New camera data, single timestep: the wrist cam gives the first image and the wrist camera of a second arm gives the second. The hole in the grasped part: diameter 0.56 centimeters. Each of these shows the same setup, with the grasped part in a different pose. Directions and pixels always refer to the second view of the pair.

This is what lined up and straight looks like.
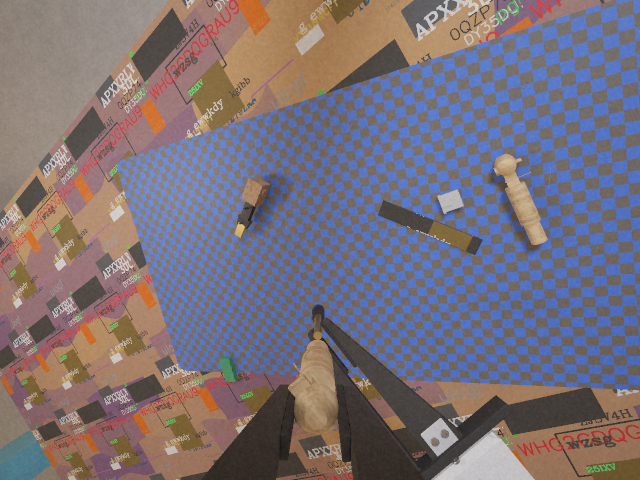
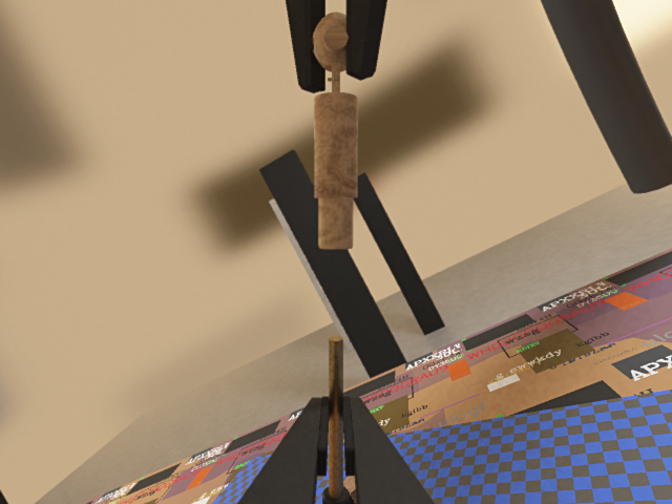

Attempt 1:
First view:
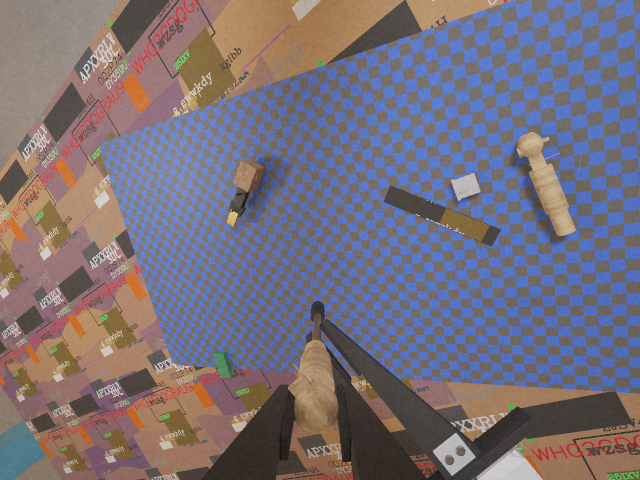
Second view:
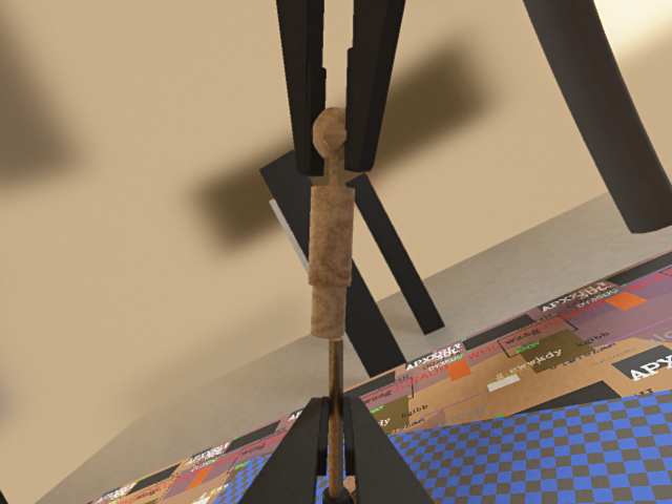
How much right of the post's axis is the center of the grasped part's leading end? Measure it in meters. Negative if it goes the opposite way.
-0.0029
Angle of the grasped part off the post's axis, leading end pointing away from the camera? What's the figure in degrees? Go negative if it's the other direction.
-1
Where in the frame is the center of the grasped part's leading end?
(327, 333)

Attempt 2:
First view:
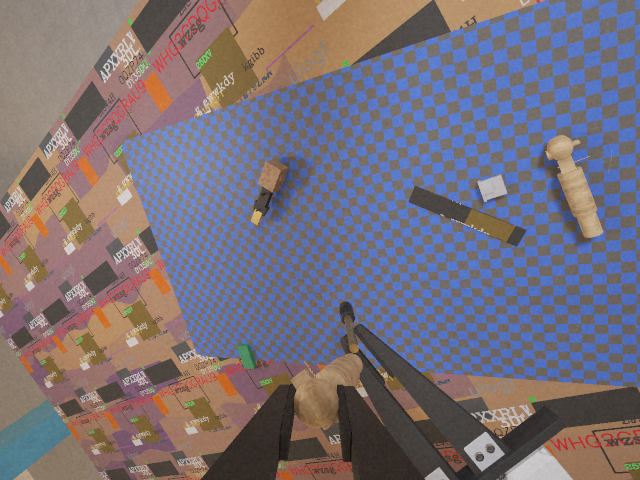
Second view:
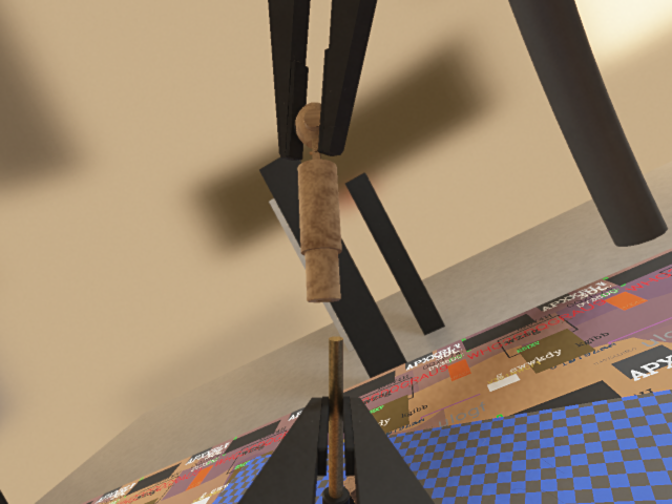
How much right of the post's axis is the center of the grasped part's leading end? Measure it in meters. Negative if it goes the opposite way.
-0.0042
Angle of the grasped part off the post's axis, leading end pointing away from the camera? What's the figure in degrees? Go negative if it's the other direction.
-19
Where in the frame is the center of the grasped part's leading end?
(323, 300)

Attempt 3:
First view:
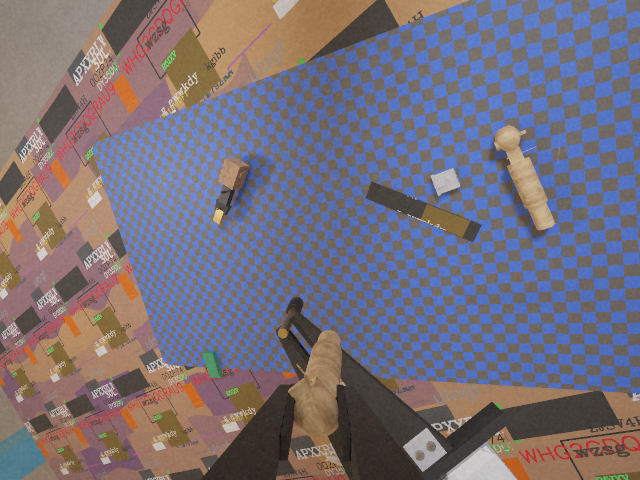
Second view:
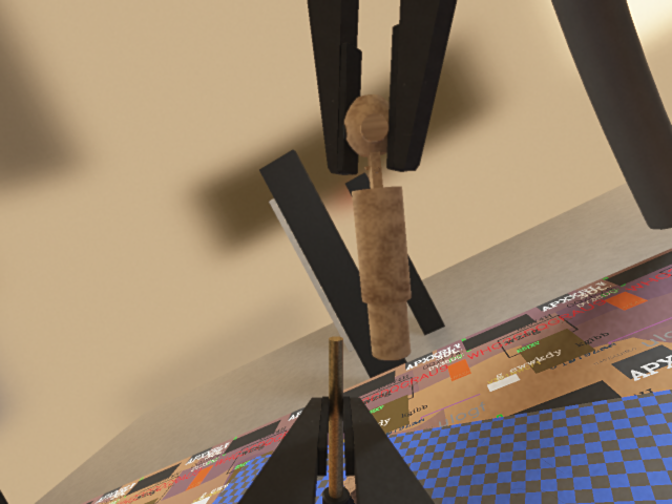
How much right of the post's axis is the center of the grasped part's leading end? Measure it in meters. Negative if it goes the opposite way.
0.0179
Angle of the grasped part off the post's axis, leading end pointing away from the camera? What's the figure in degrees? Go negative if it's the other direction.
1
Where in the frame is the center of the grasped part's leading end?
(391, 353)

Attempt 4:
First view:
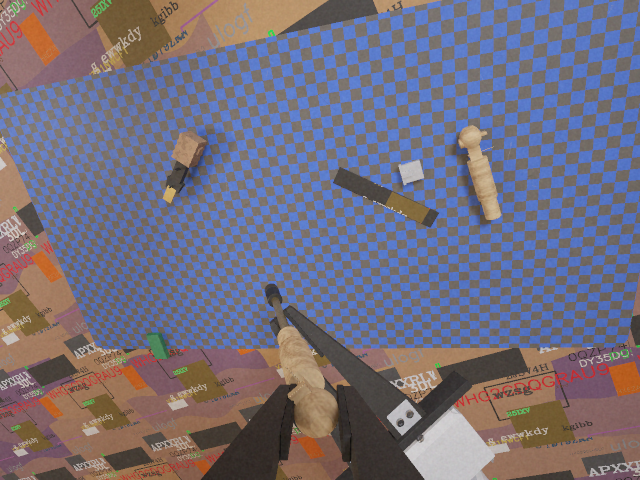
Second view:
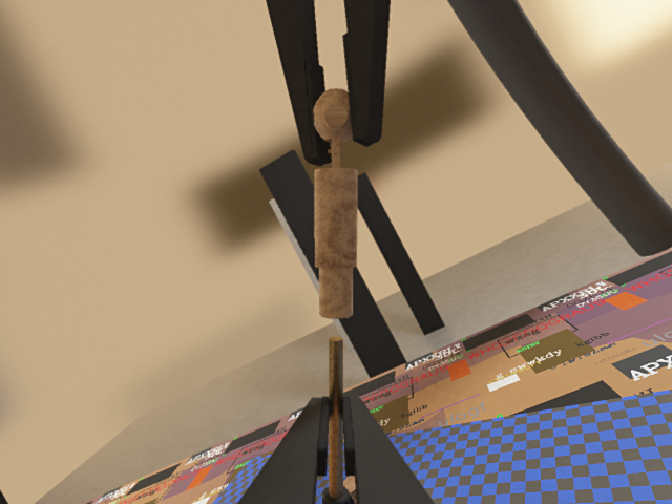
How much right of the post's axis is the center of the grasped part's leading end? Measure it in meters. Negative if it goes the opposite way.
0.0000
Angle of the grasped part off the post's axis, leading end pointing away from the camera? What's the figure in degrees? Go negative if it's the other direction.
0
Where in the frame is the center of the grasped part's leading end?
(336, 314)
